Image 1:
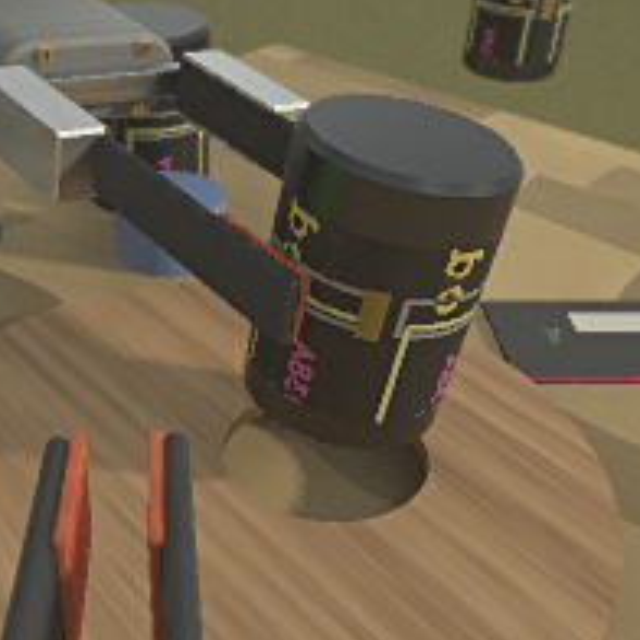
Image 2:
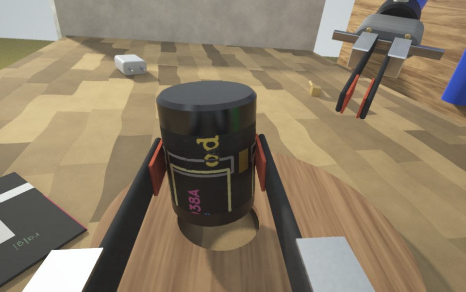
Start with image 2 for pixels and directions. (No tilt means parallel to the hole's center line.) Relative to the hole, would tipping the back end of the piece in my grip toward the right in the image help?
Yes
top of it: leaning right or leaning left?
left
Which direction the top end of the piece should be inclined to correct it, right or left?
It should be inclined to the right.
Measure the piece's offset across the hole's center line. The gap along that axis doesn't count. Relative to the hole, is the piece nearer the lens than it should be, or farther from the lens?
Nearer
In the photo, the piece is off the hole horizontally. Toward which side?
The left side
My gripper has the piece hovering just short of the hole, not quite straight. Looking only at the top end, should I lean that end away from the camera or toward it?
Toward the camera.
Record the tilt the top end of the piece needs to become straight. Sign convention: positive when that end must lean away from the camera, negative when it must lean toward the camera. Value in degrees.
-4°
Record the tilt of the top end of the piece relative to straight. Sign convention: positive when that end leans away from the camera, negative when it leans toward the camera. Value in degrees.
4°
